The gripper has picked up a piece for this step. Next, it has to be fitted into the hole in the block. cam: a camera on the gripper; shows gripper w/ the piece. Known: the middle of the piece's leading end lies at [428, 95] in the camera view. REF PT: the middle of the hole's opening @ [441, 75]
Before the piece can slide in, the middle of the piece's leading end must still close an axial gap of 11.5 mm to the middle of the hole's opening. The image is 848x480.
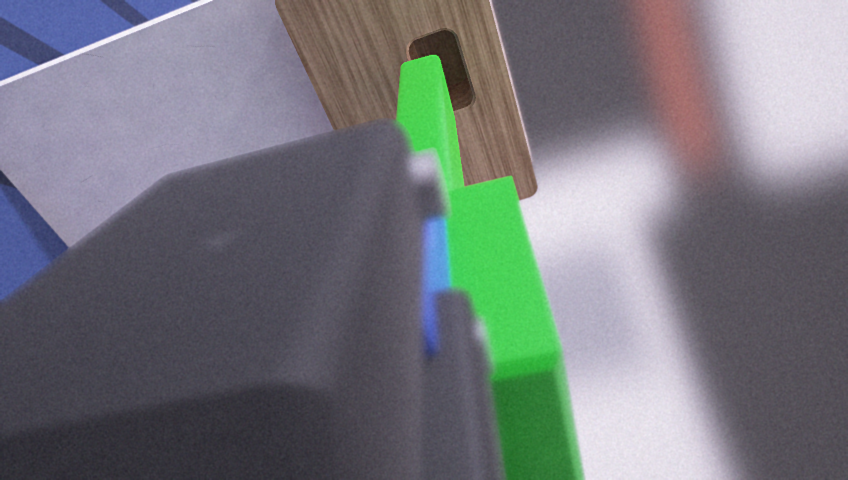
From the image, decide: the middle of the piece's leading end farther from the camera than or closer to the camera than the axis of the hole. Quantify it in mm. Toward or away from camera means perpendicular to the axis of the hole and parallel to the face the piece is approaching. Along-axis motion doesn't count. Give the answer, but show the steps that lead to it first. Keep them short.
Tip at [428, 95], hole at [441, 75]
Gap along the axis ≈ 11.5 mm
Pushed straight in, it lands at [427, 80]
Its miss has a component of 4.2 px farther from the camera
Scale that way ≈ 3.51 px/mm
Offset = 4.2 / 3.51 = 1.2 mm
So: Farther, 1.2 mm

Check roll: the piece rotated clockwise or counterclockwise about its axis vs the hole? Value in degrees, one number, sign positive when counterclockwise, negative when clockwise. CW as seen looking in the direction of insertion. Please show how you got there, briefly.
Across its tip, its midline runs from [409, 100] to [447, 90]
Matched to the hole, that would run from [409, 101] to [447, 88]
So it's rolled about 4° clockwise
So: -4

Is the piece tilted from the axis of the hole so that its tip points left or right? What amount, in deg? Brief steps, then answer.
Tip at [428, 95]
30 mm back along its center line: [430, 143]
If it were straight, that would be at [430, 143]
The difference has a component of 0.0 px right
At about 4.54 px/mm, that's 0.0 / 4.54 = 0.0 mm
Its rear end leans asin(0.0 / 30) = 0° that way
So: 0°

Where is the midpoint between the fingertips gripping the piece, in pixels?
[420, 300]

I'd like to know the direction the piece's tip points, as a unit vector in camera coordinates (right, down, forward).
[-0.01, -0.57, 0.82]

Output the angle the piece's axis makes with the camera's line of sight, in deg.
20°

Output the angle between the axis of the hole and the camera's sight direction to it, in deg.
18°

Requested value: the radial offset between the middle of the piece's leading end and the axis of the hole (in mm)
4.1 mm
